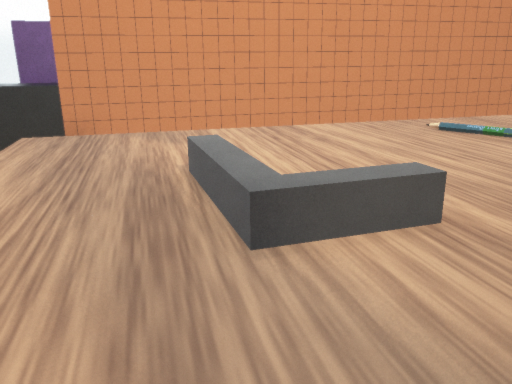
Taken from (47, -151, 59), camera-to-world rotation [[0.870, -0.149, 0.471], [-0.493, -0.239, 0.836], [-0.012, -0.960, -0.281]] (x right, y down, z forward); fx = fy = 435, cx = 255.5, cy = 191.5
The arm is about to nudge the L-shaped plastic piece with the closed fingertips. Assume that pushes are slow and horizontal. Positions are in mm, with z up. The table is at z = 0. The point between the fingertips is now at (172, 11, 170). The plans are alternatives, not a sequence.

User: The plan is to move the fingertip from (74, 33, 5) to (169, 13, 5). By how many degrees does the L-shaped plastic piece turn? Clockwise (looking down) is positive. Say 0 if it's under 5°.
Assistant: 39

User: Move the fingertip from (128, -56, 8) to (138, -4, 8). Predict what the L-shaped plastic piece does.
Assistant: It slides along with almost no turn.

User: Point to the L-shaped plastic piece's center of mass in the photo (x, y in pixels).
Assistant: (267, 183)
